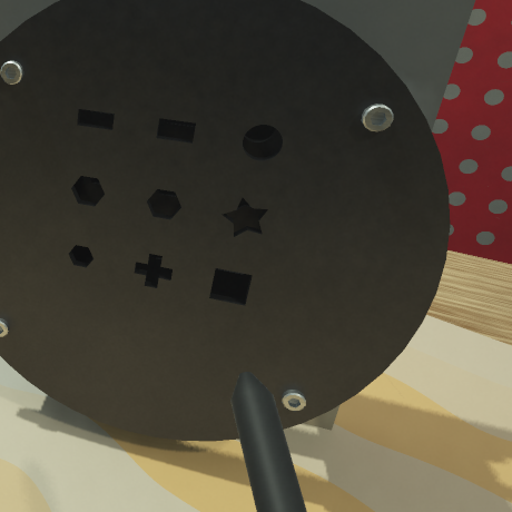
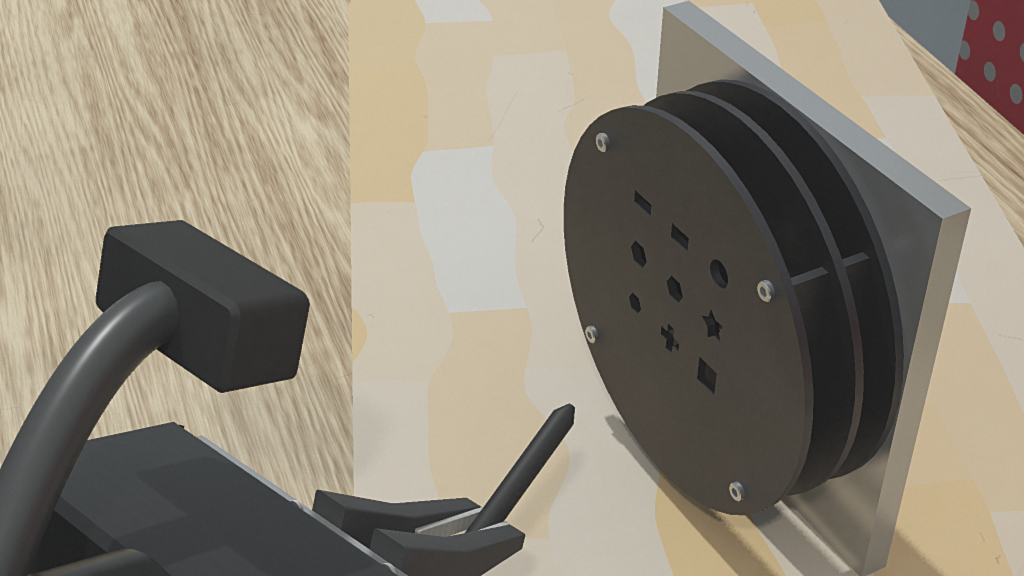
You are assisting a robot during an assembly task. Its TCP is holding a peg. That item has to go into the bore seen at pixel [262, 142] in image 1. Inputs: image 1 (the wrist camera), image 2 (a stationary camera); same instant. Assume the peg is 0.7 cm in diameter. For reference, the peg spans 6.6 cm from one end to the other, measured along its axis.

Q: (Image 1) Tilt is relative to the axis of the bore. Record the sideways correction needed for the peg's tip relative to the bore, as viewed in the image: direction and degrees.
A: Right, 9.0°
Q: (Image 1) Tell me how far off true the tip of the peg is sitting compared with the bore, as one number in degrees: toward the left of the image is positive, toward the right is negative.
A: 9.0°
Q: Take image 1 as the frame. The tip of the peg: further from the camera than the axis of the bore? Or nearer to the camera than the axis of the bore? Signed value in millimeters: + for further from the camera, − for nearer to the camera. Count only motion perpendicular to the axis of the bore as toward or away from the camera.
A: +28.3
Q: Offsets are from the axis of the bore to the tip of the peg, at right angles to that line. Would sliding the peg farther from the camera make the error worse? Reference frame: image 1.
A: Yes
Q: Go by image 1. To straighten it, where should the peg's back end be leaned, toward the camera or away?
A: It should be leaned toward the camera.
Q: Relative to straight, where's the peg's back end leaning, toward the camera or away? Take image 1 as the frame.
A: It's leaning away from the camera.
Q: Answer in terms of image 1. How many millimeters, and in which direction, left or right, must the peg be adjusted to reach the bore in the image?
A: 8.3 mm, right
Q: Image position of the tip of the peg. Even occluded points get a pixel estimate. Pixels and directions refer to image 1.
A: (245, 374)
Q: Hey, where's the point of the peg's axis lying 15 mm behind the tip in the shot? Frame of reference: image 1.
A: (270, 467)
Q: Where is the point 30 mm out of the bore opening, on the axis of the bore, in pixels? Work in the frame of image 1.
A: (272, 183)
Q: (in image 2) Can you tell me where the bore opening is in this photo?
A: (719, 273)
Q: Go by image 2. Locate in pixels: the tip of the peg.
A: (572, 405)
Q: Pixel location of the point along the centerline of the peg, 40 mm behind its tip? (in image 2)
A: (489, 520)
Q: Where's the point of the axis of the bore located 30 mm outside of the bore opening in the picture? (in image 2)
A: (629, 305)
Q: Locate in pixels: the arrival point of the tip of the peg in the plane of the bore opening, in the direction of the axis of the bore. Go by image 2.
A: (710, 353)
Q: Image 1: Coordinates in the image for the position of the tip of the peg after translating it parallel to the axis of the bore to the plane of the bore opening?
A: (239, 255)
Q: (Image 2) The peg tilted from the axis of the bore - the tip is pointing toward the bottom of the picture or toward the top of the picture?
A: up
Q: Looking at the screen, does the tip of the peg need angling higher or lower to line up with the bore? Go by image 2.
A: Lower
